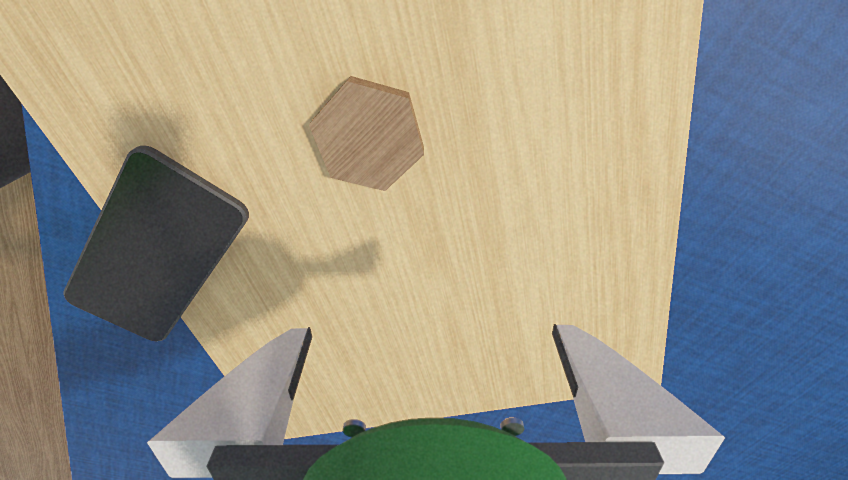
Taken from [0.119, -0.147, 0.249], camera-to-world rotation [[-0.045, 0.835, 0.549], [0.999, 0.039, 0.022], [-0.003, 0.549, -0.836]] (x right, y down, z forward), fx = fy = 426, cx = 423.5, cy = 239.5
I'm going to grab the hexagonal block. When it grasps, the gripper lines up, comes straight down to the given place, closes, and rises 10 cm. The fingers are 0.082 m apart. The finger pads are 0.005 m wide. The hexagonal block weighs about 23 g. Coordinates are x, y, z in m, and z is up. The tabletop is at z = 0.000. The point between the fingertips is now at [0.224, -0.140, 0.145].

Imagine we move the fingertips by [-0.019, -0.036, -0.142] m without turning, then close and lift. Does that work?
Yes
